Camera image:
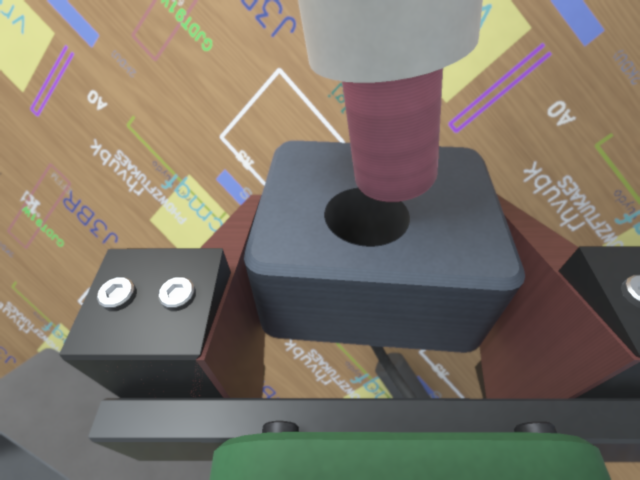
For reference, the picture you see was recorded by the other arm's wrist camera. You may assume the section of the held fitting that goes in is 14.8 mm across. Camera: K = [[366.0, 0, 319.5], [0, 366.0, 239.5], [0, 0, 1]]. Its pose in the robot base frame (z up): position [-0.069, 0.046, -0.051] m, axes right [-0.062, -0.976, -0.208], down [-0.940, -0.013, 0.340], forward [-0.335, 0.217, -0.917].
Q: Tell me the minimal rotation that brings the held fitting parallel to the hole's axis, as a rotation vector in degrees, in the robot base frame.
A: [4, -1, -9]
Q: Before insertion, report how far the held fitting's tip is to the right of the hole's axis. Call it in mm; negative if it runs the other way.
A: 4.2
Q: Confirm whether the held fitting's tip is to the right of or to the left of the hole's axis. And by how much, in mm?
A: 4.2 mm right
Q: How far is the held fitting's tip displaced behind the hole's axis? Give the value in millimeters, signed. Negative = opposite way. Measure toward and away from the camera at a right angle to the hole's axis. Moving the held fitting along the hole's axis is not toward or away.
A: 3.9
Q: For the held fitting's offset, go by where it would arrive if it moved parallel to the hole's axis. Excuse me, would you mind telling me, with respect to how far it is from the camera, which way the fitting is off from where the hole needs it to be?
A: Too far from the camera
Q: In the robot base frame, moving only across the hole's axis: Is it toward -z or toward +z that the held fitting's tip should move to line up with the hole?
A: +z
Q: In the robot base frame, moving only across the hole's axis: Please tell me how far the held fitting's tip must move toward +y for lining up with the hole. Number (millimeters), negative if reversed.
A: 4.4
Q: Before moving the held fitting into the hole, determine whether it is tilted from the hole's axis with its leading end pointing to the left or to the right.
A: Right
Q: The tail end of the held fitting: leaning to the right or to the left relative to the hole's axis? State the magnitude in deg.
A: 10.0° left
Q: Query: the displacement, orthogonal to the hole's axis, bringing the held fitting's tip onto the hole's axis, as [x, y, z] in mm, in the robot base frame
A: [-1.1, 4.4, 3.5]
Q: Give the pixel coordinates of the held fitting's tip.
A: (395, 177)
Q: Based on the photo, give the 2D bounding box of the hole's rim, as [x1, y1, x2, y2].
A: [324, 187, 409, 246]
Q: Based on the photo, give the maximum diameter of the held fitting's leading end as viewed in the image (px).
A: 78
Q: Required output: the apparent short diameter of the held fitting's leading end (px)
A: 45
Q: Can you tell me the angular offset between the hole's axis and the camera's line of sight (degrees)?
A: 46.5
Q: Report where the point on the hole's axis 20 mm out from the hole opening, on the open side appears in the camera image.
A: (377, 120)
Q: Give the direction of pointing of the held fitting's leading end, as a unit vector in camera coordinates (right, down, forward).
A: [0.18, 0.70, 0.70]
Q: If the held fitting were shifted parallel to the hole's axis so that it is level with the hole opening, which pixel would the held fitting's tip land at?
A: (390, 204)
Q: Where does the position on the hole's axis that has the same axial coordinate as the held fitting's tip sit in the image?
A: (369, 187)
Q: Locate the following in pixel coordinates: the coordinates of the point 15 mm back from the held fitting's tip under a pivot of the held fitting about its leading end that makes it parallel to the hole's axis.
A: (409, 99)
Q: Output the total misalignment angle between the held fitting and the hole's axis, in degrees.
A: 10.0
